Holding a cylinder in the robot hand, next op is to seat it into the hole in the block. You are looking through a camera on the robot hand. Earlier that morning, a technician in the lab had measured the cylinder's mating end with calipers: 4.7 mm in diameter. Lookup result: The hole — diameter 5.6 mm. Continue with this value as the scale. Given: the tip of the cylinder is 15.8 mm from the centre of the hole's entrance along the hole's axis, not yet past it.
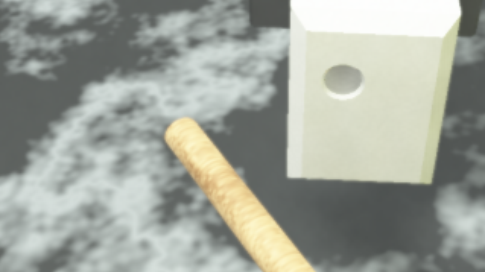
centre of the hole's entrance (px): [342, 82]
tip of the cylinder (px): [181, 132]
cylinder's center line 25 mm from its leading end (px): [278, 259]
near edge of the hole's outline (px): [345, 67]
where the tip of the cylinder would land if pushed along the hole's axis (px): [197, 61]
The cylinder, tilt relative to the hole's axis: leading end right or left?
left
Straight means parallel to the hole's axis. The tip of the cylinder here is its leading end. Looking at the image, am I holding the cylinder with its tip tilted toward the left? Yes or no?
Yes
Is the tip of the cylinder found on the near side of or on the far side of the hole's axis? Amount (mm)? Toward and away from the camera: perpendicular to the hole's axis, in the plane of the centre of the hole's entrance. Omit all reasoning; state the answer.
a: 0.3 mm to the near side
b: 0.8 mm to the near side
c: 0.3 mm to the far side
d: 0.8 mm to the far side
b
